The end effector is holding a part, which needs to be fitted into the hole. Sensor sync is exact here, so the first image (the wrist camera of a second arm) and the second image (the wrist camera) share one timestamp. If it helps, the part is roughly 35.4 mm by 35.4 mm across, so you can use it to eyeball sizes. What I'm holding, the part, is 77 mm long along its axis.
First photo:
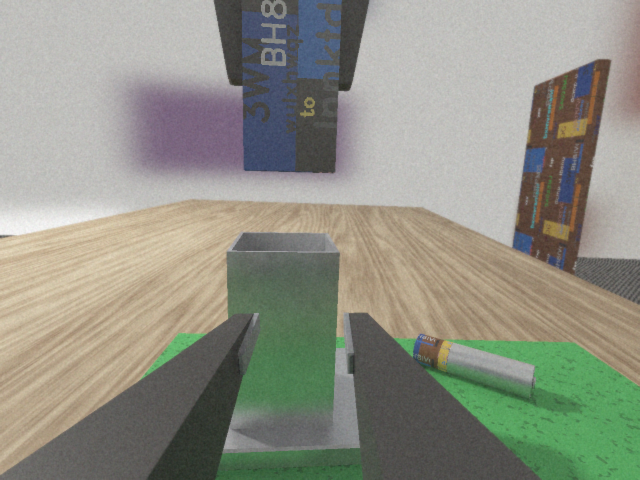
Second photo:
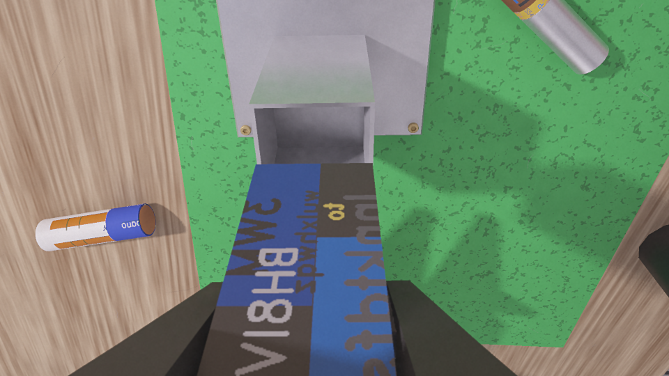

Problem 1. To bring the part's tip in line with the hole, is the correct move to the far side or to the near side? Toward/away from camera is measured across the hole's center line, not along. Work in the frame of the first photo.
far side
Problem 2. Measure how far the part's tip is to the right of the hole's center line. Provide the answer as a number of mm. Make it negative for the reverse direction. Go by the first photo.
1.9
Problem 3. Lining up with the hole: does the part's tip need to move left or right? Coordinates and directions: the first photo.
left
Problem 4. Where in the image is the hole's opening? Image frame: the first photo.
(284,240)
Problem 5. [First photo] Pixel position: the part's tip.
(289,171)
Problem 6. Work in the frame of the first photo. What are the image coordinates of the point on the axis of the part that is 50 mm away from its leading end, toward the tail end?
(291,46)
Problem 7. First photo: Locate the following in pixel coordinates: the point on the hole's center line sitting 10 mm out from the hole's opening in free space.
(284,219)
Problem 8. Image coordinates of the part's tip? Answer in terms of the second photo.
(316,209)
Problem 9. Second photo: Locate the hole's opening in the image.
(314,157)
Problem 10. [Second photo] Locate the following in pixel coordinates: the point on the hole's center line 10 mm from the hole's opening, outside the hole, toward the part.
(313,171)
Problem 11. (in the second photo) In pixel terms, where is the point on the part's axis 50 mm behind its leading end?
(308,338)
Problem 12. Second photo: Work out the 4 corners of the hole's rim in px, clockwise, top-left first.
(253,108), (370,106), (367,200), (266,201)
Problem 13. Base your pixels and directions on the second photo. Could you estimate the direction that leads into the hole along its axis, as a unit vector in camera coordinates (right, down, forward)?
[0.01, -0.57, 0.82]
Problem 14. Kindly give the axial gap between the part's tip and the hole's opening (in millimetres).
31.0 mm
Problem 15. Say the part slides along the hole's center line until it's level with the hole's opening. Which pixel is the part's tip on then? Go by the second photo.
(319,159)
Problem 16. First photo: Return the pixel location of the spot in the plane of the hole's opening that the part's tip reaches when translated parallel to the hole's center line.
(288,241)
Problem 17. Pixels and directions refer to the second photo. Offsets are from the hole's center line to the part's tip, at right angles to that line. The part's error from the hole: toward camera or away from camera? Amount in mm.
Away from camera, 0.7 mm.
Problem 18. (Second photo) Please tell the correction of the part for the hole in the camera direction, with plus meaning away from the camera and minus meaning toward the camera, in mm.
-0.7 mm
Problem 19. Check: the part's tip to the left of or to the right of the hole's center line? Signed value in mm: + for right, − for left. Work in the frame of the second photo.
2.0
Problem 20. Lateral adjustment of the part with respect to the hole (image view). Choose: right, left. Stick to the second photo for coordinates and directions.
Left
